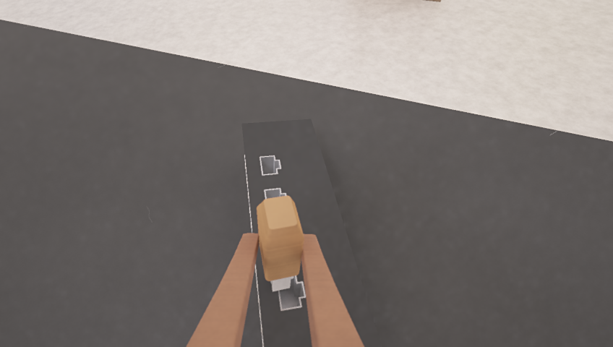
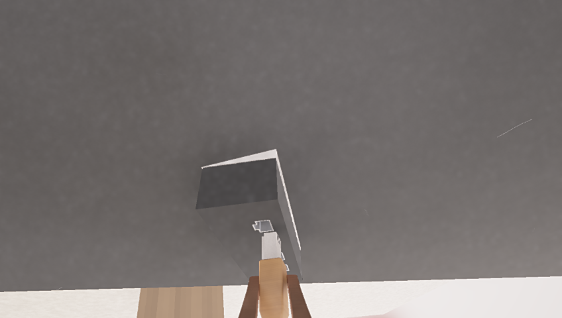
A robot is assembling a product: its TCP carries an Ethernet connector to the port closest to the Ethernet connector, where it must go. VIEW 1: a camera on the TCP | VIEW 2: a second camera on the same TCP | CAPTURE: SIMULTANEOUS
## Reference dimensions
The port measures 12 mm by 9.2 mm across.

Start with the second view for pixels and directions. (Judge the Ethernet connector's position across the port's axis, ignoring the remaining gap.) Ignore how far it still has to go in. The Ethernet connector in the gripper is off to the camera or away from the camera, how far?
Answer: Away from the camera, 5 mm.
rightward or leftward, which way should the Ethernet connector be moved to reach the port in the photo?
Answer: leftward
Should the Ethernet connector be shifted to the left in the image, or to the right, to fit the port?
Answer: It should be shifted to the left.
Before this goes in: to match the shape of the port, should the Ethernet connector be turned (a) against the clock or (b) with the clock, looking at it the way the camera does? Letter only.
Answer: b
